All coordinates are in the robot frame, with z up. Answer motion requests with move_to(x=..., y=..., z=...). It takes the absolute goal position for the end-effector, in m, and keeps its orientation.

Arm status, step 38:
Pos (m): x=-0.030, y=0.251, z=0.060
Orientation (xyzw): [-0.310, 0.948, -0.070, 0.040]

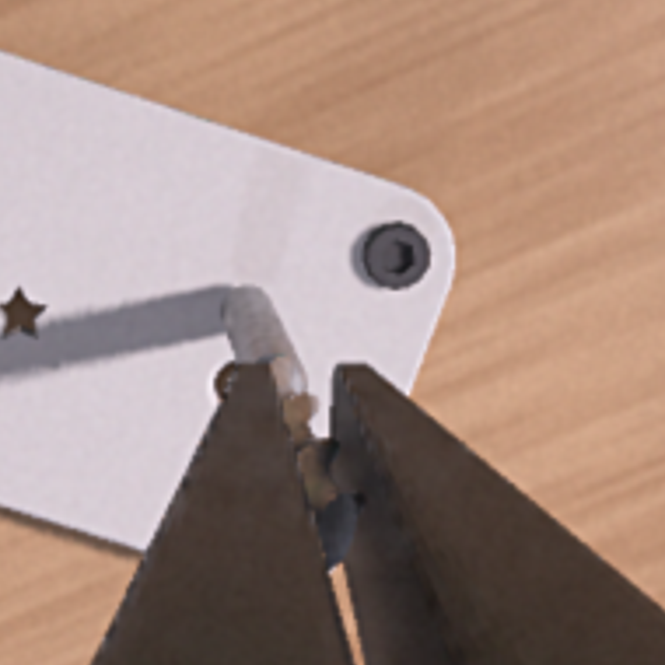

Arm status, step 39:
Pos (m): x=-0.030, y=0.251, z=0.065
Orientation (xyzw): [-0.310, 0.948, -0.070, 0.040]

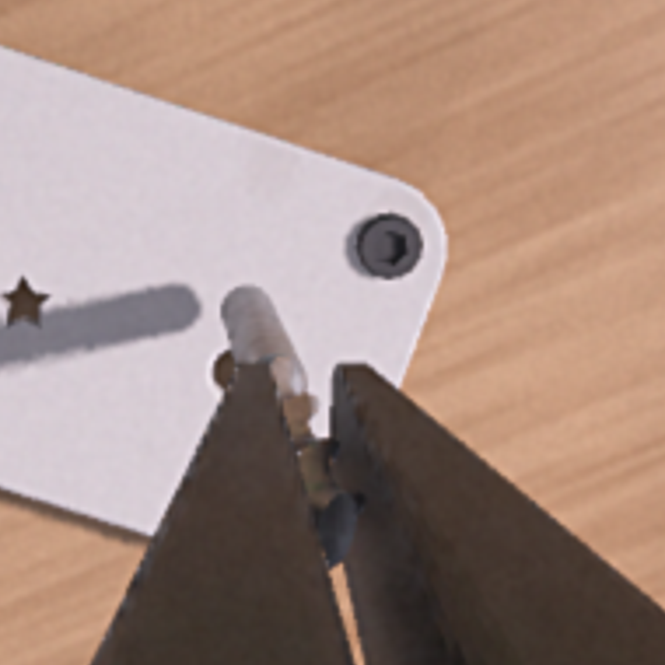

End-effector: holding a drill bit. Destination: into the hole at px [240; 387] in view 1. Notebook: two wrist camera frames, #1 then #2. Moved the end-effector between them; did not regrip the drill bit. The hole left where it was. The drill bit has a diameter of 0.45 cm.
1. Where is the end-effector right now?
x=-0.030, y=0.251, z=0.065
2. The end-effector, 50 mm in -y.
move_to(x=-0.030, y=0.201, z=0.065)
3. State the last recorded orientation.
[-0.310, 0.948, -0.070, 0.040]
